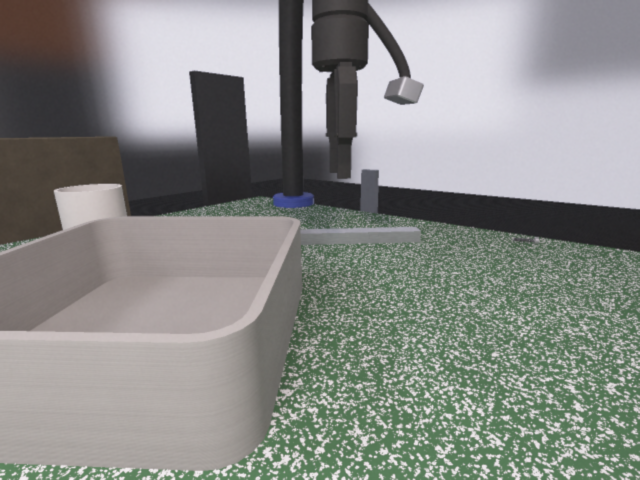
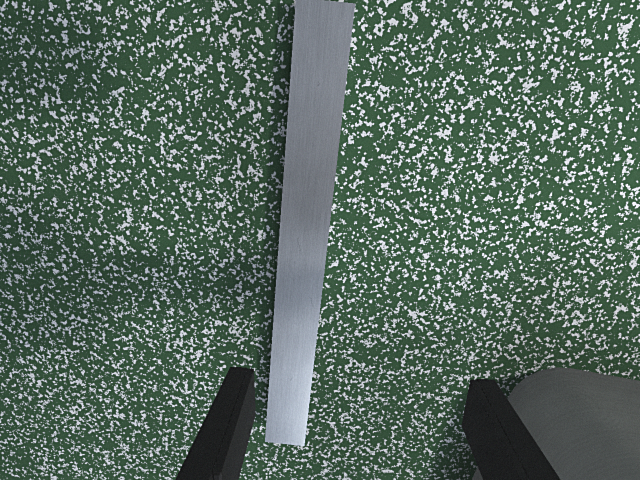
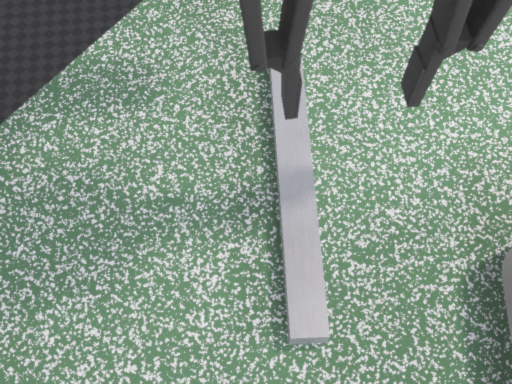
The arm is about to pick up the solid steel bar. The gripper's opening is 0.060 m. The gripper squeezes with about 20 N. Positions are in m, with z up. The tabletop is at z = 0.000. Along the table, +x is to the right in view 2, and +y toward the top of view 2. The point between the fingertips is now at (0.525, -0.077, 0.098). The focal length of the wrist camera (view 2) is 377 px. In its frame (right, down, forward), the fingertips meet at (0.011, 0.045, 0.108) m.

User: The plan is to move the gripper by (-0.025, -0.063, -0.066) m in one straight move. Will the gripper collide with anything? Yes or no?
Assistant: No

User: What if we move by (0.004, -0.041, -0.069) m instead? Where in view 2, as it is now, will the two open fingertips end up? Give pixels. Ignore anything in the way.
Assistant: (296, 360) and (418, 366)

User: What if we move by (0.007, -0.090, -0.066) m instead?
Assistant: (303, 443) and (417, 449)

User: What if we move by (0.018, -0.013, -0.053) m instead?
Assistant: (323, 331) and (464, 338)

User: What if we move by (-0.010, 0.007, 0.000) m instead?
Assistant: (218, 371) and (431, 381)
